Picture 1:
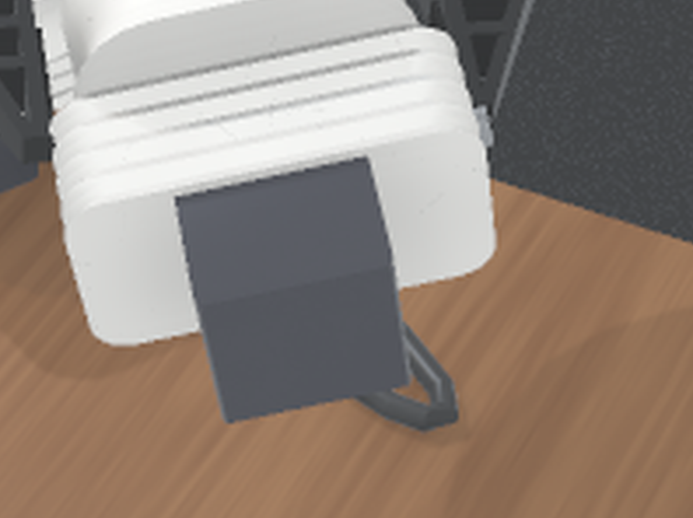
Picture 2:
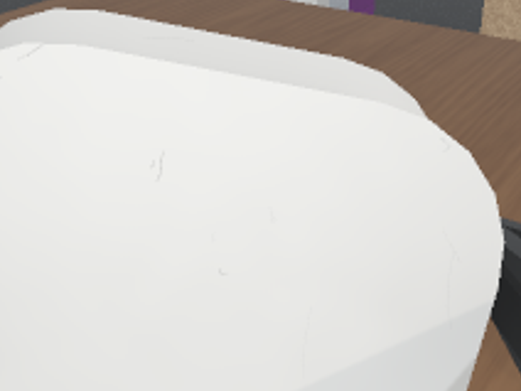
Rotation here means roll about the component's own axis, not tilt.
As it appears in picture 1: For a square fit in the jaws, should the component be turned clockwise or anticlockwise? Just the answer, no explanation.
Clockwise

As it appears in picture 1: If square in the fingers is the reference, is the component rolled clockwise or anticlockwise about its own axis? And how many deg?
11.0 degrees anticlockwise
